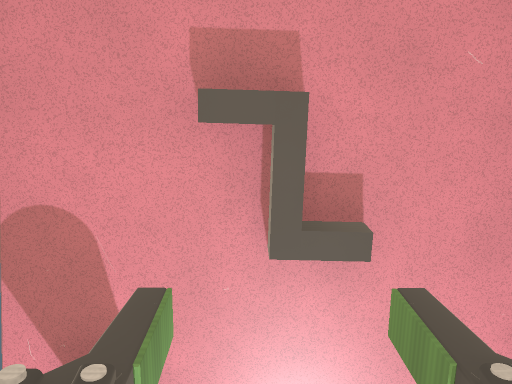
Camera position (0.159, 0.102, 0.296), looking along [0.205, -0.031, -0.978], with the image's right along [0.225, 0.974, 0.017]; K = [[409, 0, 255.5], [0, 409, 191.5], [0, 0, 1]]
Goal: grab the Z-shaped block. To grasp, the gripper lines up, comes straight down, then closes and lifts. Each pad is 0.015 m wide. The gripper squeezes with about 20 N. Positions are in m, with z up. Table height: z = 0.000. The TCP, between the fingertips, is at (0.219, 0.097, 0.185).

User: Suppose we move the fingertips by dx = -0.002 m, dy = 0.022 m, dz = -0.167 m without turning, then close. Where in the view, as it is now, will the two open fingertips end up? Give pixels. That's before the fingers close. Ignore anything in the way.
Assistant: (246, 183) and (338, 183)

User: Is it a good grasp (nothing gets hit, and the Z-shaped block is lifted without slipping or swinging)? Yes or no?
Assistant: Yes

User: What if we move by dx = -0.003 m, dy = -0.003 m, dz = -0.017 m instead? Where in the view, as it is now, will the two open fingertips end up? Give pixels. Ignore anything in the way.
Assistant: (171, 281) and (362, 282)

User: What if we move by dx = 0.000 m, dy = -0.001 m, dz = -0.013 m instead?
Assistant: (178, 292) and (374, 293)

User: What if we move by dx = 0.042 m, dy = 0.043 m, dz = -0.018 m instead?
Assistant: (331, 365) and (509, 365)
